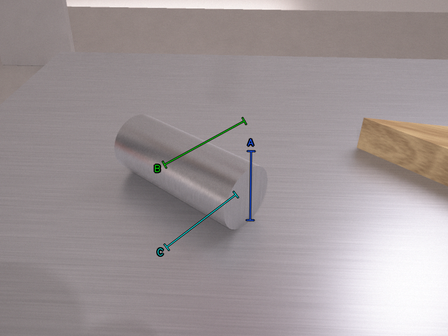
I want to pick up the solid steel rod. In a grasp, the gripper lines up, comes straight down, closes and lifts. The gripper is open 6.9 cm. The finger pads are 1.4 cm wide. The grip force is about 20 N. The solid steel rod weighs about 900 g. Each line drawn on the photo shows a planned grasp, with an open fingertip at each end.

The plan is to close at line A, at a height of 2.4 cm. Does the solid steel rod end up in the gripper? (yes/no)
no
